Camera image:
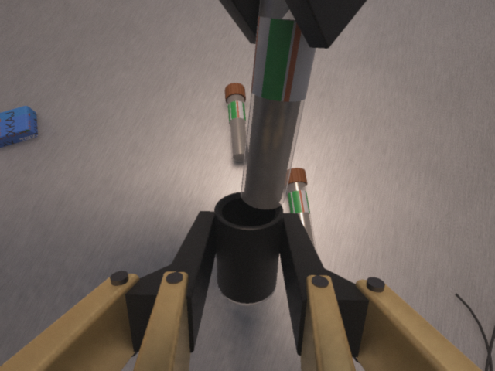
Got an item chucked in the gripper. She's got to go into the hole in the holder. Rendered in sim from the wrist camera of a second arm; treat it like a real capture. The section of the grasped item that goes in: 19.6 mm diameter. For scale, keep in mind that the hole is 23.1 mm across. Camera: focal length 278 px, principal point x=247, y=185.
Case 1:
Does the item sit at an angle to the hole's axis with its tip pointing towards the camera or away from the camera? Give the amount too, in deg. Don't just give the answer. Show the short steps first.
If it were straight, the item would be seen about 59° from end-on
It's seen about 56° from end-on
Its rear end leans 59 - 56 = 3° towards the camera, so its tip points away from the camera
So: 3° away
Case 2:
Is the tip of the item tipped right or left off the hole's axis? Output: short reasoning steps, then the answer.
Tip at x=262, y=197
50 mm back along its center line: x=280, y=80
If it were straight, that would be at x=268, y=77
The difference has a component of 11.1 px right
At about 2.84 px/mm, that's 11.1 / 2.84 = 3.9 mm
Its rear end leans asin(3.9 / 50) = 4° that way, so its tip points left
So: left
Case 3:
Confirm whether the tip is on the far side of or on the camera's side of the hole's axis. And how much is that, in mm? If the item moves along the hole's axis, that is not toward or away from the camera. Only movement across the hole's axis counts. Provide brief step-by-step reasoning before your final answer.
Tip at x=262, y=197, hole at x=248, y=207
Gap along the axis ≈ 1.5 mm
Pushed straight in, it lands at x=262, y=200
Its miss has a component of 7.9 px away from the camera
Scale that way ≈ 1.22 px/mm
Offset = 7.9 / 1.22 = 6.5 mm
So: 6.5 mm to the far side
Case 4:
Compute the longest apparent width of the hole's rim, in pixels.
54
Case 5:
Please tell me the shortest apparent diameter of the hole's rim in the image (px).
29
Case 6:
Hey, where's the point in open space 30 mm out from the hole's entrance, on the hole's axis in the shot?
x=250, y=140
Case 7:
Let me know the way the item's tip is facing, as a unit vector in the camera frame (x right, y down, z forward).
[-0.10, 0.84, 0.53]
